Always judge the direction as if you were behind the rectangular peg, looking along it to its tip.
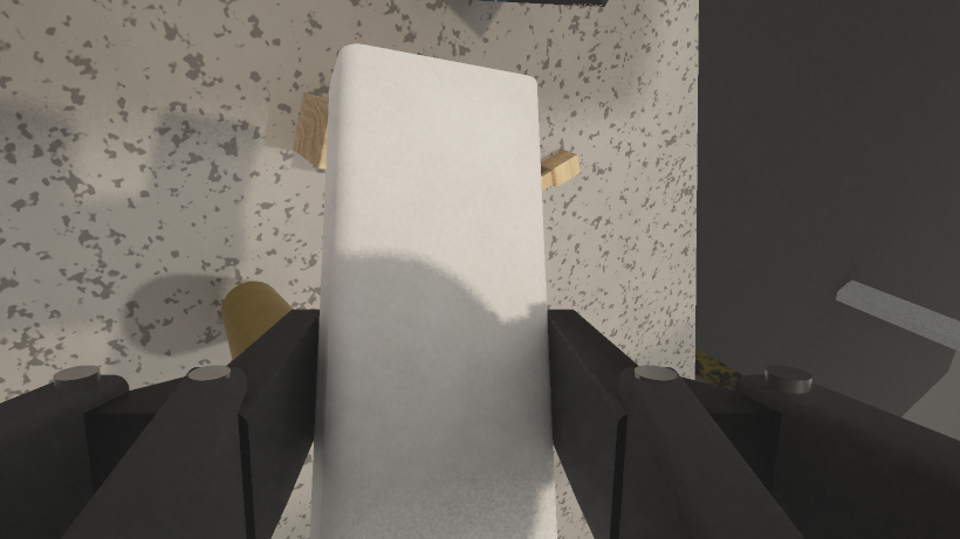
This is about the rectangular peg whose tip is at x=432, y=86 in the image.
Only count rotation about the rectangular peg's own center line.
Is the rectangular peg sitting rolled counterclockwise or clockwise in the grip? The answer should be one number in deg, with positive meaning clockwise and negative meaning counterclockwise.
18.3
